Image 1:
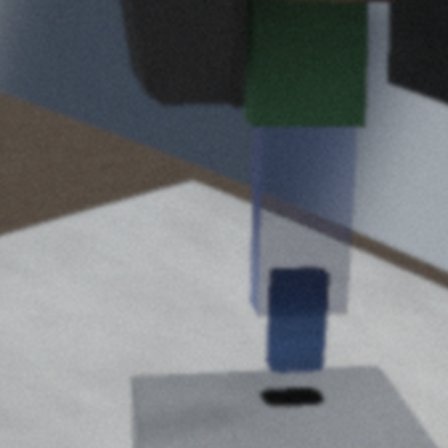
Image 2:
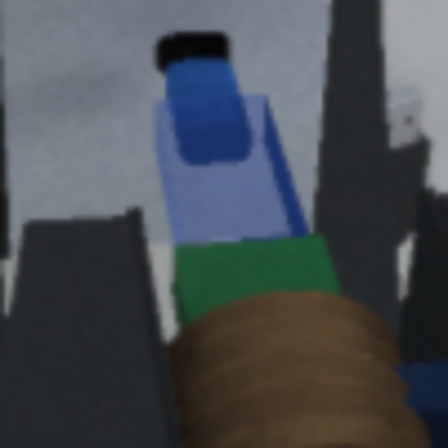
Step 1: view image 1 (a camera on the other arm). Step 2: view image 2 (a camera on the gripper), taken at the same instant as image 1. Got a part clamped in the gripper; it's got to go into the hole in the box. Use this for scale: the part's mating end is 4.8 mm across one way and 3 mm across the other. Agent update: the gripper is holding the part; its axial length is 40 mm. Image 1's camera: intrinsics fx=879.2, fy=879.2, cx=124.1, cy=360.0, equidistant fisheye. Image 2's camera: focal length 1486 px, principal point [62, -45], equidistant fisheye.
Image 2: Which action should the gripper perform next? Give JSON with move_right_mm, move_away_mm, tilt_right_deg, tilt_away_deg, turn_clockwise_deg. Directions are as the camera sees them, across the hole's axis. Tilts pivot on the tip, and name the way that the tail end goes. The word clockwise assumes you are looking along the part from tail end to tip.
{"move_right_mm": 0.0, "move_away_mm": -0.1, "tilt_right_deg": 0, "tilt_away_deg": 0, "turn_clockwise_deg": 0}
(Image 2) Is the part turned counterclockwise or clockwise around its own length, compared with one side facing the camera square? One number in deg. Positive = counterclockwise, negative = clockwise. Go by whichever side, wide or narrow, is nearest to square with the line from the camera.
-14
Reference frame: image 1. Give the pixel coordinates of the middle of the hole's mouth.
[292, 396]
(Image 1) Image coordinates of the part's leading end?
[294, 365]
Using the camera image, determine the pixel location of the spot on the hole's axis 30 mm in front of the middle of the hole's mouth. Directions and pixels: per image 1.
[306, 37]
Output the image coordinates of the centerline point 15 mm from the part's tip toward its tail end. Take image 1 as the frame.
[302, 190]
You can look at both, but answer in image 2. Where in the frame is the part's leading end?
[198, 78]
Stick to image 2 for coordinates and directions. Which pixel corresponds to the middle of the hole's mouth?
[192, 53]
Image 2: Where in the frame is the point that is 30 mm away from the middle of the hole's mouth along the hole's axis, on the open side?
[267, 339]
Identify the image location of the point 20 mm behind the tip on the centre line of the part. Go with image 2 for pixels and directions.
[245, 261]
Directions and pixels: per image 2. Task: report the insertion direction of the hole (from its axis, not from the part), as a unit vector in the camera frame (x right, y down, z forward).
[-0.06, -0.46, 0.88]
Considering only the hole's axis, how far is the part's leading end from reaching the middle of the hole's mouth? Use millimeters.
3 mm
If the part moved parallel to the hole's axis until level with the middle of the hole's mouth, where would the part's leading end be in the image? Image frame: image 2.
[192, 55]
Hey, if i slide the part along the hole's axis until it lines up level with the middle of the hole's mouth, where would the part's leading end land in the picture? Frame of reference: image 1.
[292, 397]
